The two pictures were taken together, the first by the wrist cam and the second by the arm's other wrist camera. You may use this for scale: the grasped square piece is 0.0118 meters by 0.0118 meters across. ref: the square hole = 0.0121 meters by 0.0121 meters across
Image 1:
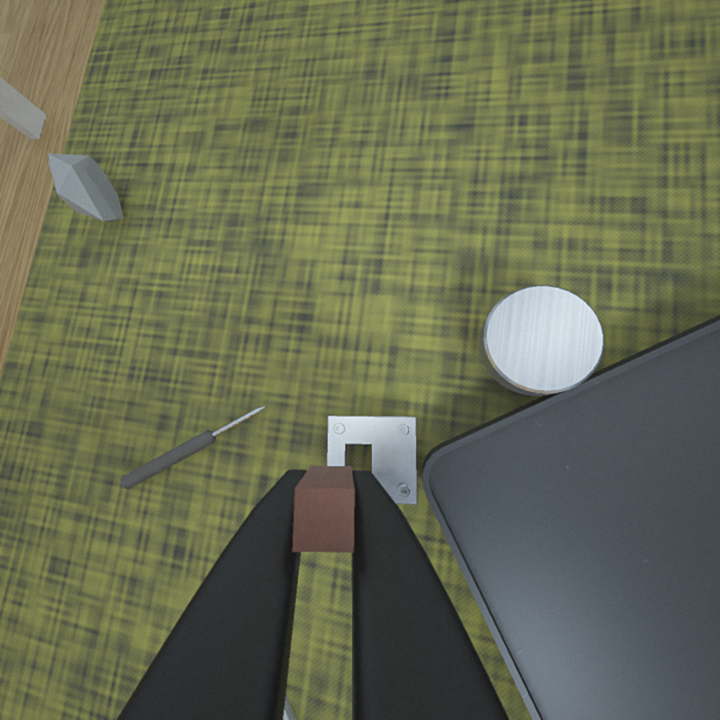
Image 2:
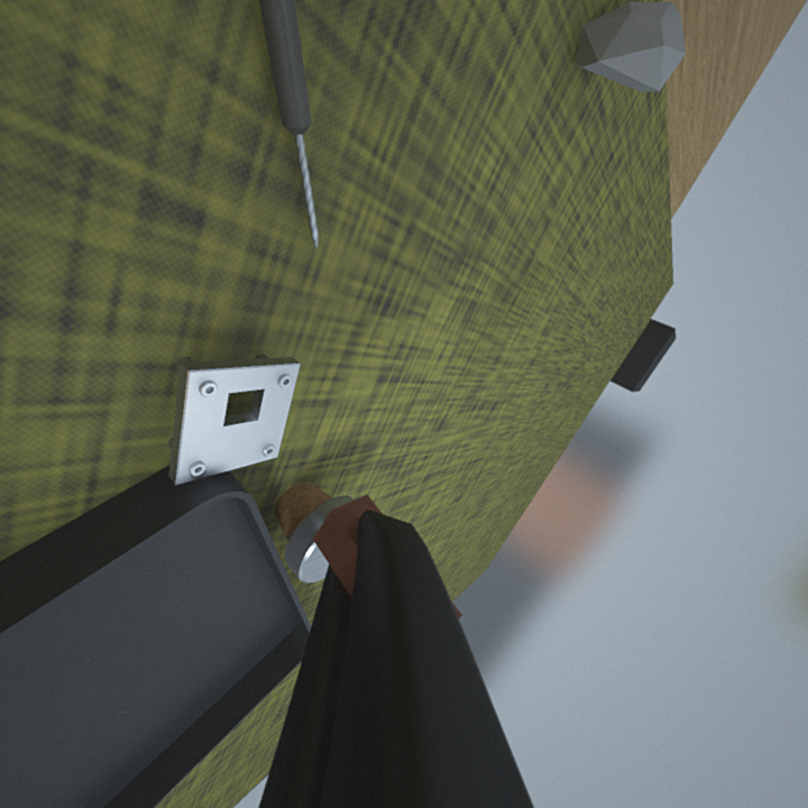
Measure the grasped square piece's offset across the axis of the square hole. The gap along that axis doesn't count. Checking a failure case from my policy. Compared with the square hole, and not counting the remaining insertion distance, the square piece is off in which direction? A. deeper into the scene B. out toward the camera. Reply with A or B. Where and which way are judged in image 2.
B

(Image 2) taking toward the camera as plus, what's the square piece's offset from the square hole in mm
+2.0 mm

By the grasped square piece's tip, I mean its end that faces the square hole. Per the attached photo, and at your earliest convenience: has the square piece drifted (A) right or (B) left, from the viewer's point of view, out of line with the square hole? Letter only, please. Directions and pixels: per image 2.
B

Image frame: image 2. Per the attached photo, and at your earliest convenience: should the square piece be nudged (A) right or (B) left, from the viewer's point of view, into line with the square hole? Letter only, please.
A

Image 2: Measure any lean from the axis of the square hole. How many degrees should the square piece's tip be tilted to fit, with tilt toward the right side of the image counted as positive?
-8°

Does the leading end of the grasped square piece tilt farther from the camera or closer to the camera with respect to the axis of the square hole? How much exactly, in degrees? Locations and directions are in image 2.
8° closer

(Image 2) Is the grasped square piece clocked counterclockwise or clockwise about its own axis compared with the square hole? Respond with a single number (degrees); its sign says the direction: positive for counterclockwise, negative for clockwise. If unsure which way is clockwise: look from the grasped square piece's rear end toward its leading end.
0

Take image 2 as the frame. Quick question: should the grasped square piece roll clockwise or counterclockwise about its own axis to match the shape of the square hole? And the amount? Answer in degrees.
0°

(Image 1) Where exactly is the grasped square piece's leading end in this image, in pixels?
(330, 486)

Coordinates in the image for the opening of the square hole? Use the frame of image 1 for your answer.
(358, 457)

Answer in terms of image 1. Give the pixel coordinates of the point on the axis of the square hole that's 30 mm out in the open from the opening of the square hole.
(344, 466)

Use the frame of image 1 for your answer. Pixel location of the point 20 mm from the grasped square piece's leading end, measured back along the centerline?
(327, 503)

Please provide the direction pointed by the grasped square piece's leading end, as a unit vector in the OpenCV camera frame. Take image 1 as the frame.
[-0.02, 0.16, 0.99]

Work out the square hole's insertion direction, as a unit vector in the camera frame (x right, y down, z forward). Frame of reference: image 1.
[0.18, 0.16, 0.97]

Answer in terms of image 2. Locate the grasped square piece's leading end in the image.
(340, 516)

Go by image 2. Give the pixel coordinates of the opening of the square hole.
(244, 407)

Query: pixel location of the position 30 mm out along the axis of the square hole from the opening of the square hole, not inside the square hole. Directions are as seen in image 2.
(300, 463)

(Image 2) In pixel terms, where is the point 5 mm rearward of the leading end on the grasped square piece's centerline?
(352, 532)

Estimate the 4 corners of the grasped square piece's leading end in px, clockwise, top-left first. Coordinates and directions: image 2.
(330, 510), (367, 493), (348, 521), (312, 539)

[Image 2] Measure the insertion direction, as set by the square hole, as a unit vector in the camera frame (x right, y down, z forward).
[-0.71, -0.51, 0.49]

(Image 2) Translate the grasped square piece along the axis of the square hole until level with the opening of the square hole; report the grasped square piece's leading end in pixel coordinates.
(234, 409)

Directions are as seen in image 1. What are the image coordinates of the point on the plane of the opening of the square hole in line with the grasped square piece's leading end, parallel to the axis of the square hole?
(358, 465)
